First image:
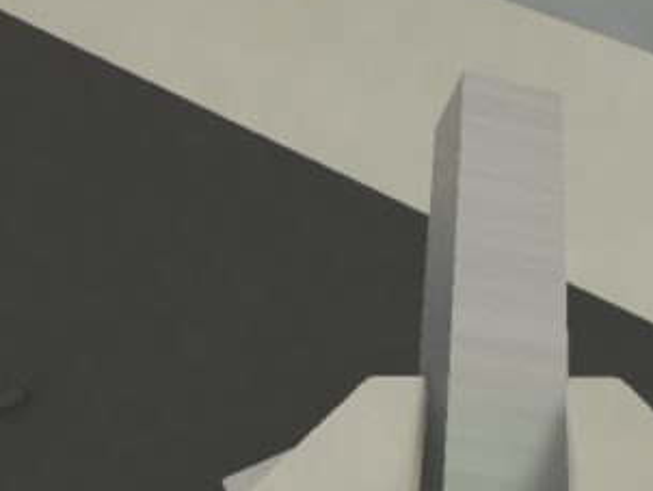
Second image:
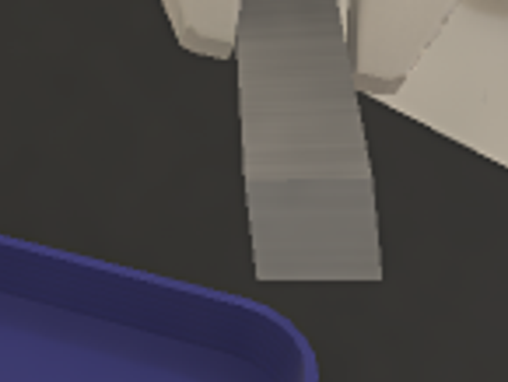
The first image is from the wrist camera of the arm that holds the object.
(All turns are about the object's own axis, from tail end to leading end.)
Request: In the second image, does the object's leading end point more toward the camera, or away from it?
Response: toward
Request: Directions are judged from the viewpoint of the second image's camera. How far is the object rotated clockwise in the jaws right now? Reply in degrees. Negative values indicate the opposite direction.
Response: -20
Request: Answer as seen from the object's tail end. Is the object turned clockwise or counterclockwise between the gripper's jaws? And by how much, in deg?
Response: clockwise, 20°
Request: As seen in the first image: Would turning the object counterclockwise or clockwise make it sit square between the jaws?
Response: counterclockwise
